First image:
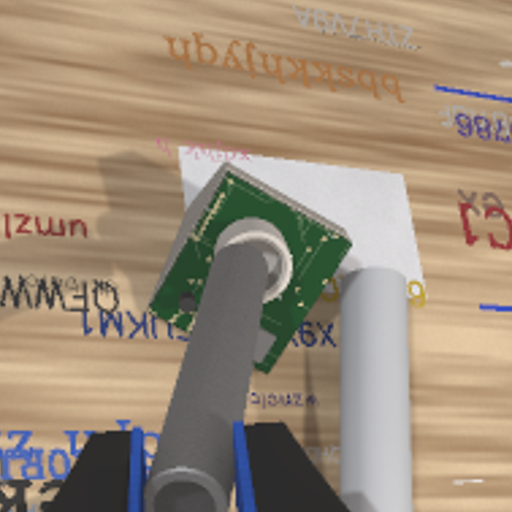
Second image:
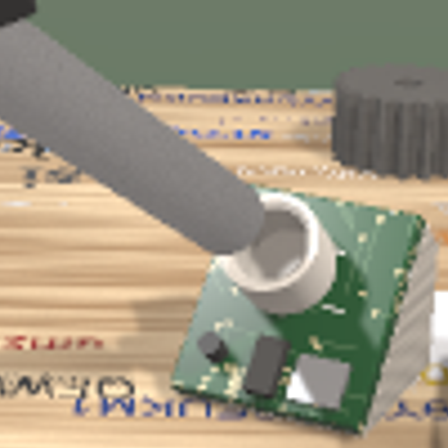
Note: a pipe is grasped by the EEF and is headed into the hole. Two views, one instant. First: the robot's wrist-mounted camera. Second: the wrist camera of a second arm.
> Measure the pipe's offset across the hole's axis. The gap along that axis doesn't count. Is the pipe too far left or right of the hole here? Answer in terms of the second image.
left

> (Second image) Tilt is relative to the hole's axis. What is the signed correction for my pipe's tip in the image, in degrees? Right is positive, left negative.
-7°

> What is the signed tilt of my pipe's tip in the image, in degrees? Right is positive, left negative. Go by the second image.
7°

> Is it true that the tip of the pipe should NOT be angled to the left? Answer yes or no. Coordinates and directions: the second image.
no

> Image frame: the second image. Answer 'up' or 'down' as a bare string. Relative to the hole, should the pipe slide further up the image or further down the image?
down

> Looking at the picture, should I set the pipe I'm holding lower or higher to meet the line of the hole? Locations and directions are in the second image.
lower

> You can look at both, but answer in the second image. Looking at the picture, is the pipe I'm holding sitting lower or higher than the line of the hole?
higher

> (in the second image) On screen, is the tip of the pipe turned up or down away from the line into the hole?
up

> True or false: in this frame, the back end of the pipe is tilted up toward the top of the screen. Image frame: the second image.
False

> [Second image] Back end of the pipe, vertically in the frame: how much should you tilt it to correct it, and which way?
5°, up
